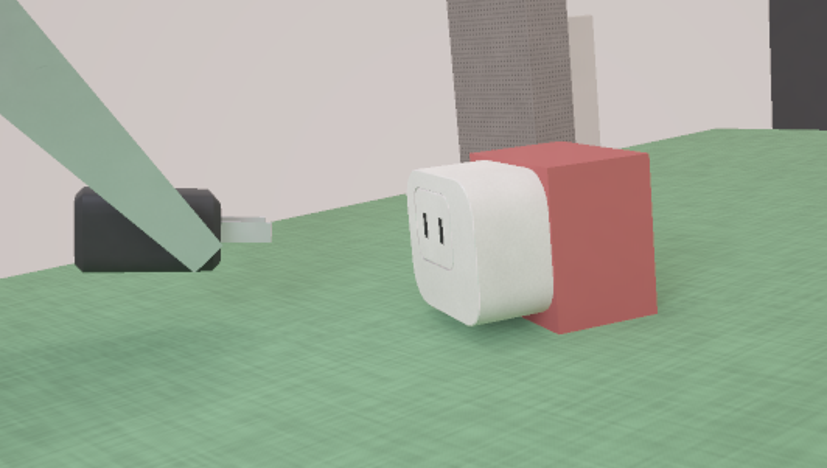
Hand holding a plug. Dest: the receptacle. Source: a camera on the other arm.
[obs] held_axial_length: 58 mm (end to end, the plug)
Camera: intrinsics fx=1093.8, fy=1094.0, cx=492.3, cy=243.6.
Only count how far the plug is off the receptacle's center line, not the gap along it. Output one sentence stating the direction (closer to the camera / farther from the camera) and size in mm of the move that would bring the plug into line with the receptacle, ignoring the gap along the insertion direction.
Move it 35.7 mm closer to the camera.

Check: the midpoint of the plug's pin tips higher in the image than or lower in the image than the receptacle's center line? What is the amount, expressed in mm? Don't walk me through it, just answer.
7.6 mm higher

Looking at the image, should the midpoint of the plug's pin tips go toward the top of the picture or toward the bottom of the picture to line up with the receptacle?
down

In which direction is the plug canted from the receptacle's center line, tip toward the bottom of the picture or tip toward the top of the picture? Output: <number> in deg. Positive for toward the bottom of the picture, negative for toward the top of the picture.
9

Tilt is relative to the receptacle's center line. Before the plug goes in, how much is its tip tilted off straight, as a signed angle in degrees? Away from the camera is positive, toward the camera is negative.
-4°
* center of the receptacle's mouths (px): (433, 228)
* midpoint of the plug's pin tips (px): (268, 229)
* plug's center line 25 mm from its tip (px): (187, 229)
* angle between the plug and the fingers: 46°
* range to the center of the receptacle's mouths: 33.4 cm
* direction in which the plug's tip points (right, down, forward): [0.94, 0.00, 0.34]
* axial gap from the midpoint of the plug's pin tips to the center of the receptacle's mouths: 42.0 mm
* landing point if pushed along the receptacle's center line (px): (392, 210)
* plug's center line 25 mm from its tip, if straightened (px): (189, 241)
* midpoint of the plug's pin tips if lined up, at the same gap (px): (298, 250)
